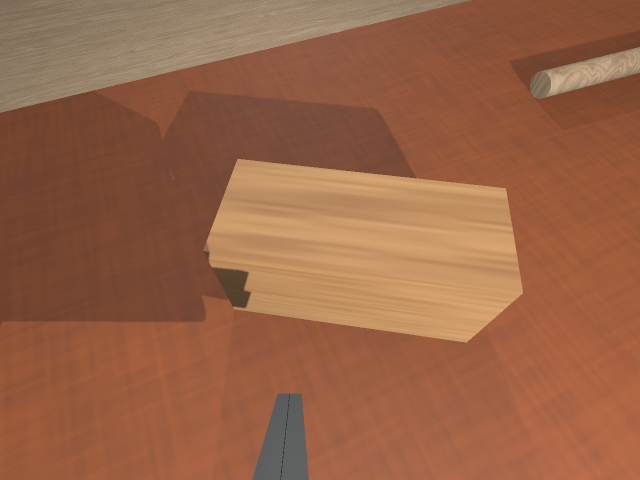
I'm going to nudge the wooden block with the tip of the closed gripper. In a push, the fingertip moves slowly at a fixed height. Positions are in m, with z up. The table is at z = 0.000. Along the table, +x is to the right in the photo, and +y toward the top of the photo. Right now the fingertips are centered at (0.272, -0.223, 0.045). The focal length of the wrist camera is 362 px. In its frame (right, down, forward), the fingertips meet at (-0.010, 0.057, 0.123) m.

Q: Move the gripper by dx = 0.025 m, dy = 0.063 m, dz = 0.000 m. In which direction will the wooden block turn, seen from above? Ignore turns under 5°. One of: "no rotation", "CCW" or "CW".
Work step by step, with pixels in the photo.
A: The push goes from (290, 408) to (354, 249).
In the photo, it goes mostly up.
The center of mass is at (356, 254). Projected to the push's height, it's at (359, 237).
The push's line passes through the center of mass.
Pushing up, through the center of mass, slides it with almost no turn.
Answer: no rotation
